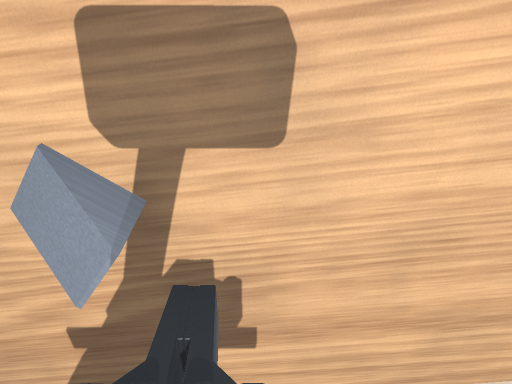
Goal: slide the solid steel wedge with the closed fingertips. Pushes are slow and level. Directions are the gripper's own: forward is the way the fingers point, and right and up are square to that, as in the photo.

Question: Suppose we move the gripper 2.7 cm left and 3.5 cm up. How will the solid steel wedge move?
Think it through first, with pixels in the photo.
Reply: The push goes from [196, 306] to [109, 236].
In the photo, it goes mostly left.
The center of mass is at [82, 225]. Projected to the push's height, it's at [67, 246].
The push's line passes above the center of mass.
Pushing left, above the center of mass, turns it counterclockwise.
Answer: It slides, and turns counterclockwise by about 35° (seen from above).

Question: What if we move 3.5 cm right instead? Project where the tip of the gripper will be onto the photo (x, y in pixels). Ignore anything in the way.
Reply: [285, 306]

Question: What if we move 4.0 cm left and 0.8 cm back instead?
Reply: [85, 323]

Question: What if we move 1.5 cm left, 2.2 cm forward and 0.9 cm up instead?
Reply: [167, 251]

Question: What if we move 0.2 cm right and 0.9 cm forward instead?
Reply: [204, 288]

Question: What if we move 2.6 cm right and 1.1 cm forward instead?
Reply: [260, 285]
